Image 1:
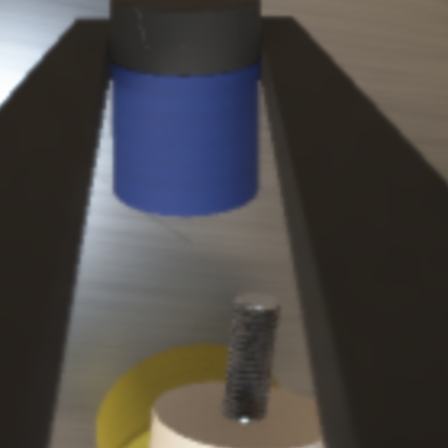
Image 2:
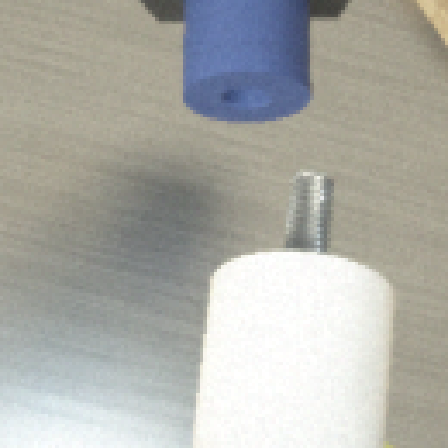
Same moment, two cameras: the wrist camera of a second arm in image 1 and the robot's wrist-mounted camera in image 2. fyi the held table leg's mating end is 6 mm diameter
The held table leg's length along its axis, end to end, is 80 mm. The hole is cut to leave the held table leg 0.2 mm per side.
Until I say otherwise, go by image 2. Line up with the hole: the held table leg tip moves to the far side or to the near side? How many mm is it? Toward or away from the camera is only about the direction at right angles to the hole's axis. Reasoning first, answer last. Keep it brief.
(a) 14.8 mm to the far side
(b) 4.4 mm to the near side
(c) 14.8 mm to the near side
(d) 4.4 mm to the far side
Image 2: tip at [313, 180], hole at [246, 98]
Image 1: tip at [258, 300], hole at [186, 188]
Let g be the gap along the axis, d the offset away from image 2's camera, and s the offset to the right in image 2
s ≈ 8.9 mm
In image 2 it looks 10.9 mm out along the axis: 0.92 g + 0.4 d - 0.01 s = 10.9
In image 1 it looks 14.5 mm out along the axis: 0.93 g - 0.37 d = 14.5
Solving: g = 13.8 mm, d = -4.4 mm
Answer: d
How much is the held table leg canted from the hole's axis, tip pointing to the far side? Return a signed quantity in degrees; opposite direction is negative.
11
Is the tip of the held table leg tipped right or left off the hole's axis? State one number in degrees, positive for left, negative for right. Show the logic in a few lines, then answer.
Tip at [313, 180]
30 mm back along its center line: [293, 397]
If it were straight, that would be at [317, 407]
The difference has a component of 25.2 px left
At about 8.13 px/mm, that's 25.2 / 8.13 = 3.1 mm
Its back end leans asin(3.1 / 30) = 6° that way, so its tip points right
Answer: -6
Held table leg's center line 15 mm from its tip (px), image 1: [244, 406]
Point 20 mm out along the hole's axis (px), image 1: [186, 325]
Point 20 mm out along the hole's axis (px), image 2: [246, 235]
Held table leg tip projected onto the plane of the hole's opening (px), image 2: [311, 84]
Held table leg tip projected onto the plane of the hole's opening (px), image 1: [260, 200]
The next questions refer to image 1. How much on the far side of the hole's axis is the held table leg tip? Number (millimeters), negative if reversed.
-4.0
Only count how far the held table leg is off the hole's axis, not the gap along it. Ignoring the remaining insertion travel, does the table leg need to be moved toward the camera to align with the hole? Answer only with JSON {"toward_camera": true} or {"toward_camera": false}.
{"toward_camera": false}
